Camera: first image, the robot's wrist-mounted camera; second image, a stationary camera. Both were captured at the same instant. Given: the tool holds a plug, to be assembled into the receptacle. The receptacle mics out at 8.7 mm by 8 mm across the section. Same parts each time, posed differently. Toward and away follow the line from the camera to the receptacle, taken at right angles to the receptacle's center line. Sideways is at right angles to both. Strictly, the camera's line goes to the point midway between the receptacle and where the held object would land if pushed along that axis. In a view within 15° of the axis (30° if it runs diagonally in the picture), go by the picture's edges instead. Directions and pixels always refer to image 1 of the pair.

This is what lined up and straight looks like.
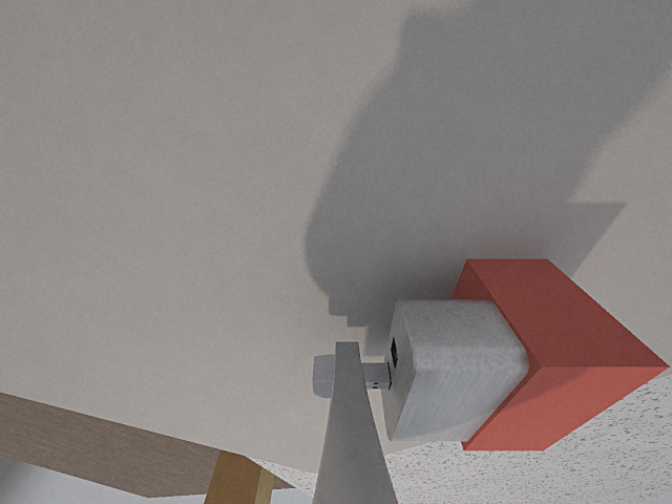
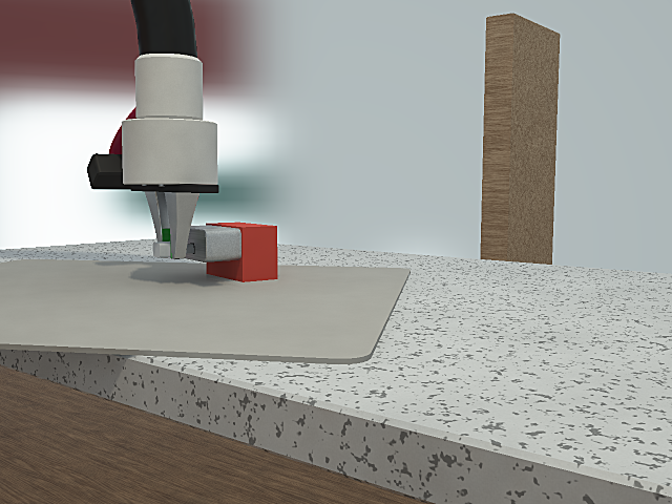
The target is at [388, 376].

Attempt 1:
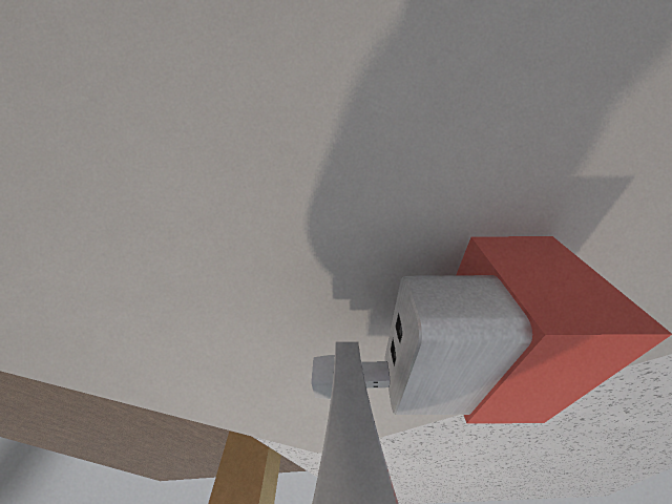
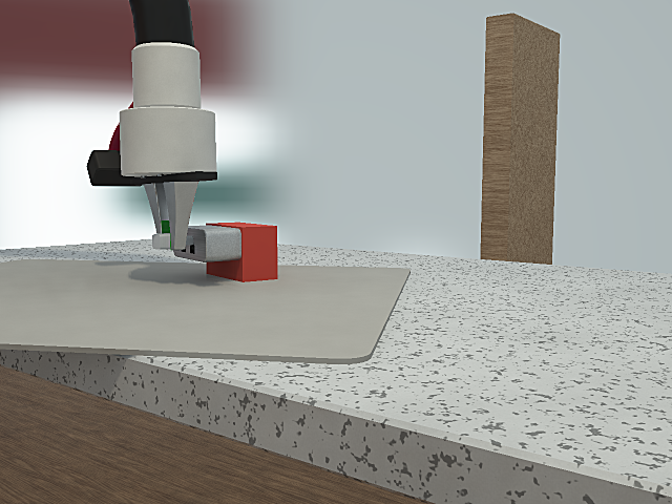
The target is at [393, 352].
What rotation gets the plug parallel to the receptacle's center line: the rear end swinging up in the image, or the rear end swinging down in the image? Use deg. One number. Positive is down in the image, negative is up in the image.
-1.4
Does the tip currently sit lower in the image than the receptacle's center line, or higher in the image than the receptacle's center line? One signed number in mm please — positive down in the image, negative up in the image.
8.3
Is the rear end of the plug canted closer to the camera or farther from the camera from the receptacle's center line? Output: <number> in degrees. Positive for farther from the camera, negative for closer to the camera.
2.8

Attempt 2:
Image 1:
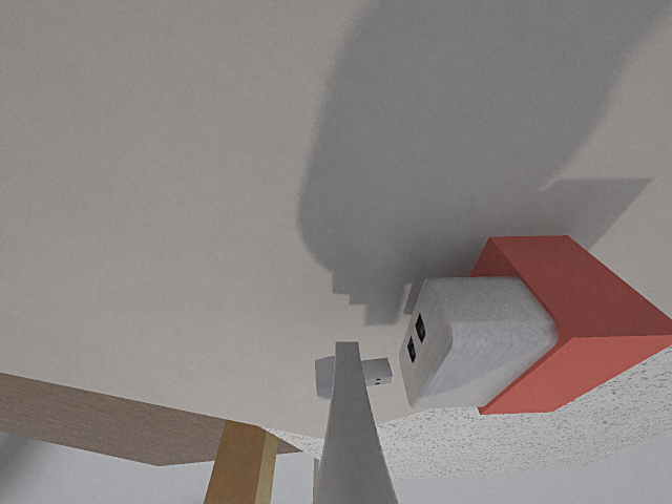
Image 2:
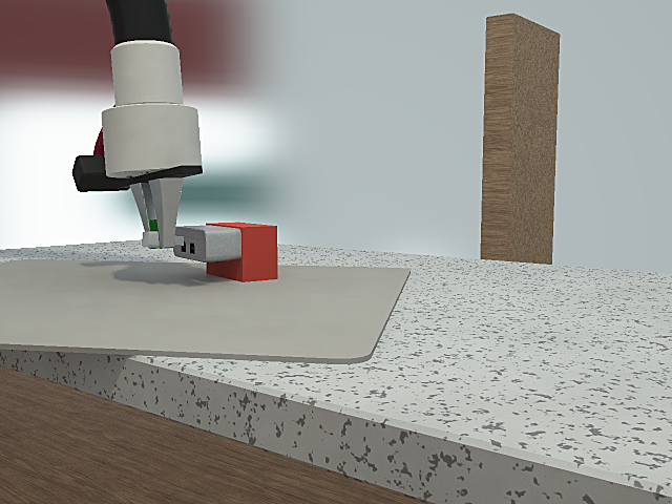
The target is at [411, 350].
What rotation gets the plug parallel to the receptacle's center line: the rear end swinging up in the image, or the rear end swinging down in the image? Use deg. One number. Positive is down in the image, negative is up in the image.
-4.8
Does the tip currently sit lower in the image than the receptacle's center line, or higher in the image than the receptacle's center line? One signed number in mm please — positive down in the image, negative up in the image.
7.6
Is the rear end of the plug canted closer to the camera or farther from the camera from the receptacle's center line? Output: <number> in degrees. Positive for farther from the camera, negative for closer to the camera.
-2.4

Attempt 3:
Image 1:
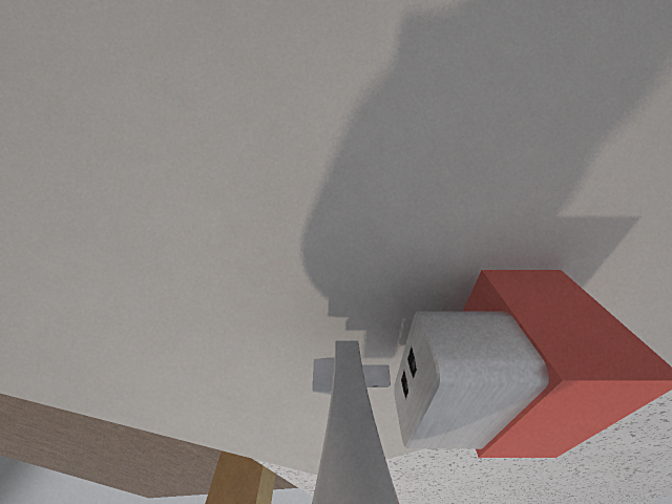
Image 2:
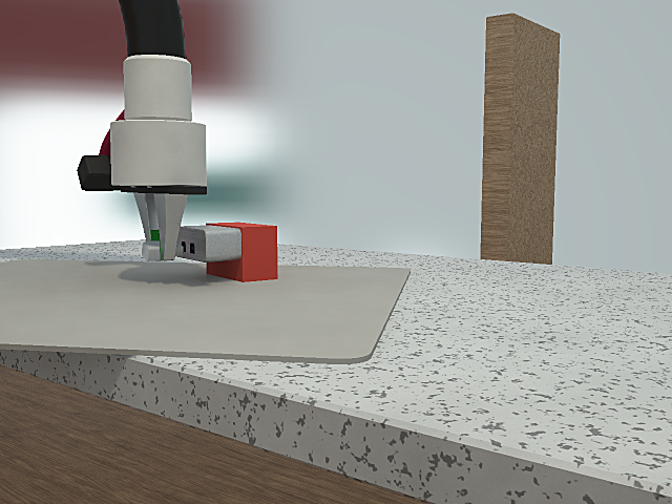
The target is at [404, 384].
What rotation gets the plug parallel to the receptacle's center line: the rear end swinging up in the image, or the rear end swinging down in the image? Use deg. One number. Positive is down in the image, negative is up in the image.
0.0
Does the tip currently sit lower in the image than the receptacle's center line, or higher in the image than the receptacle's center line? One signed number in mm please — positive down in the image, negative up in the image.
-3.1
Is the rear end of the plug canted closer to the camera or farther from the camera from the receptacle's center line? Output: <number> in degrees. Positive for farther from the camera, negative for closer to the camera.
0.0
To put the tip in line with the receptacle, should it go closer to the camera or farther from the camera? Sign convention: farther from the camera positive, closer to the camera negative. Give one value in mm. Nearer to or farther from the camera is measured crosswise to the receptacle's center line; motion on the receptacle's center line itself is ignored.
4.0

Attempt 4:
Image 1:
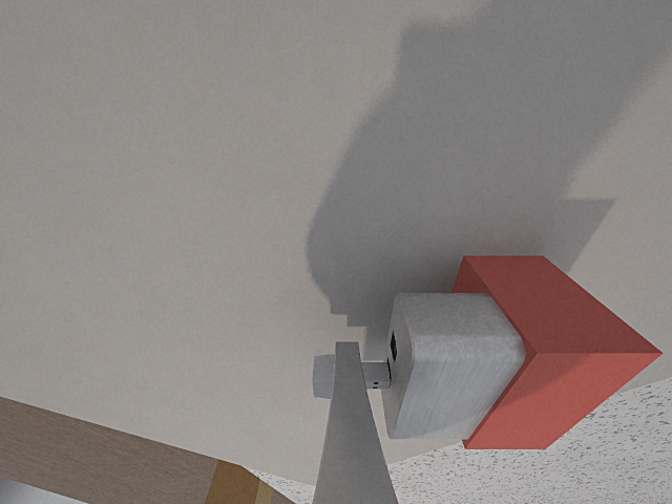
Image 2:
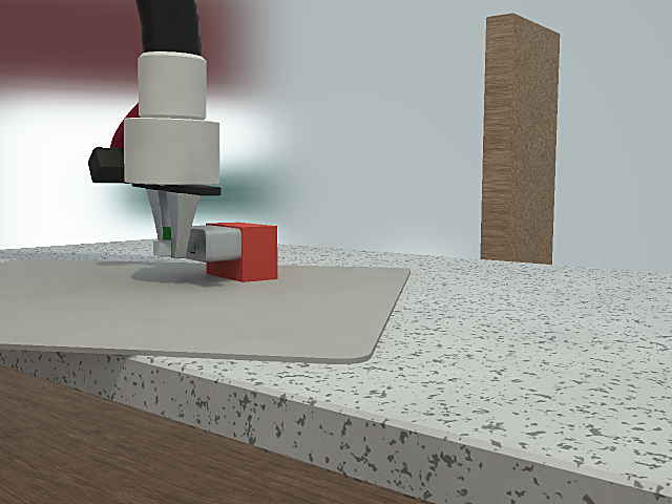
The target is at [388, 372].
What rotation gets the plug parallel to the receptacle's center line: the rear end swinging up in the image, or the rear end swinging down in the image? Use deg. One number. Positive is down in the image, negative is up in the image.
0.0
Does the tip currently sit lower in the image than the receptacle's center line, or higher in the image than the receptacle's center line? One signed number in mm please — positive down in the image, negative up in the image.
1.4
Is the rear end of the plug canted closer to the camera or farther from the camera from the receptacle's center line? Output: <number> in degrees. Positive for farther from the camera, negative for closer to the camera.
0.0

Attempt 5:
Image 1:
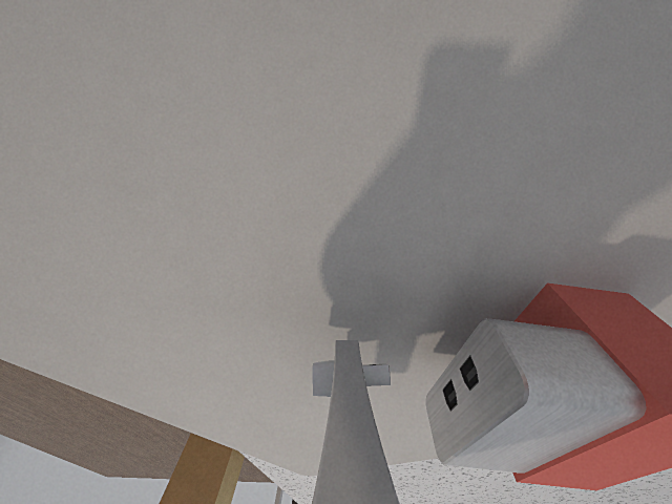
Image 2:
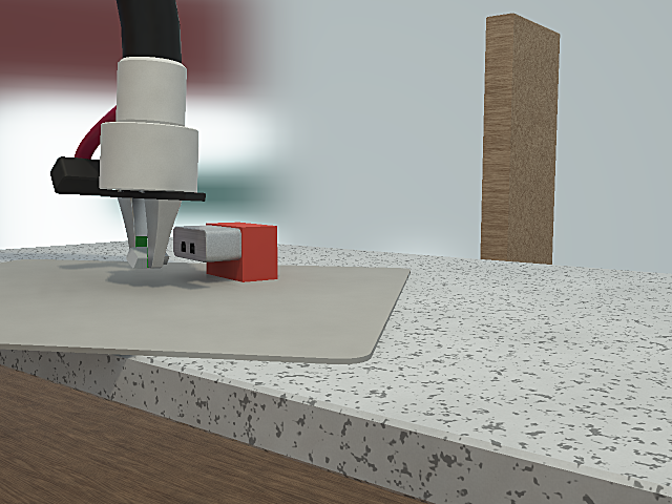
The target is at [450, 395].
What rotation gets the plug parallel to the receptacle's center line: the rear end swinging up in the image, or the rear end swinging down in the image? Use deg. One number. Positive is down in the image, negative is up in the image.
-8.6
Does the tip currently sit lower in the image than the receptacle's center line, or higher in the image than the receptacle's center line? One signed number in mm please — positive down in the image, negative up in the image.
-5.1
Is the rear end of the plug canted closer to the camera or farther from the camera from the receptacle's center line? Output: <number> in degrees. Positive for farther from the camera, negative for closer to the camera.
7.5
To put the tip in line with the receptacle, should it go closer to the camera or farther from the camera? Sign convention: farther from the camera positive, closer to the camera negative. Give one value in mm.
-4.1
